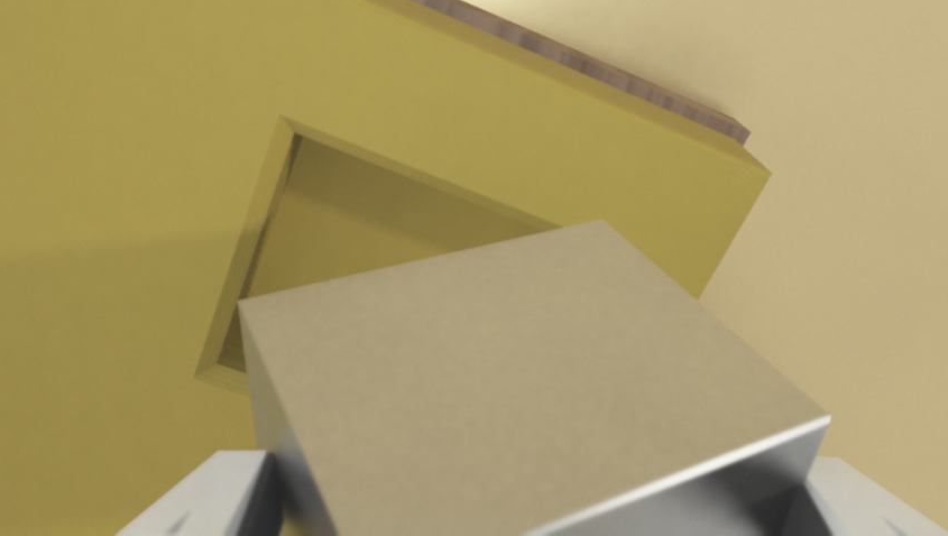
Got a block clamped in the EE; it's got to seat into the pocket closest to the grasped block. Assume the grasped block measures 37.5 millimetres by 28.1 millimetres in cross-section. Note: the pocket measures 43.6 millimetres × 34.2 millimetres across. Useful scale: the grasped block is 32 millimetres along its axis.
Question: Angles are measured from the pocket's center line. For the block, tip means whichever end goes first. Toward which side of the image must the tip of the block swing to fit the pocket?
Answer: Right
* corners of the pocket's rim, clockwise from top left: (290, 136), (626, 268), (515, 475), (211, 371)
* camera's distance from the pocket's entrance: 10.7 cm
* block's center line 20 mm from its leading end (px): (526, 507)
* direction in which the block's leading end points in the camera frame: [-0.45, -0.52, 0.73]
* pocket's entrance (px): (413, 321)

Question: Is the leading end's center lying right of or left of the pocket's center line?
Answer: right

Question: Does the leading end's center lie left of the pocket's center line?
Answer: no
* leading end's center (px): (431, 366)

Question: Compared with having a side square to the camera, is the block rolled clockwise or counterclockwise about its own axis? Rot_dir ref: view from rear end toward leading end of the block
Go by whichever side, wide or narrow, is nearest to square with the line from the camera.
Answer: clockwise
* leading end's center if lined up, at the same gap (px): (401, 405)
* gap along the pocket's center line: 19 mm

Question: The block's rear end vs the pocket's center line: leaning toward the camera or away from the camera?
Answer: away

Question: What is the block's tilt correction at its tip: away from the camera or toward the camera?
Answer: The tip needs 8° away from the camera.
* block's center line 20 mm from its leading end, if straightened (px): (420, 491)

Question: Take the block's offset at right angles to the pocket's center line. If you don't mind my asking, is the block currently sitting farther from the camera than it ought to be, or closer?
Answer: closer

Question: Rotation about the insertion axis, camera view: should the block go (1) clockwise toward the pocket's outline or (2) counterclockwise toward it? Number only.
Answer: 1

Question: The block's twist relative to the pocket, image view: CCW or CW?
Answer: CCW
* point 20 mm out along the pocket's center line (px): (400, 408)
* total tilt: 29°
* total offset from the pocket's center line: 6 mm
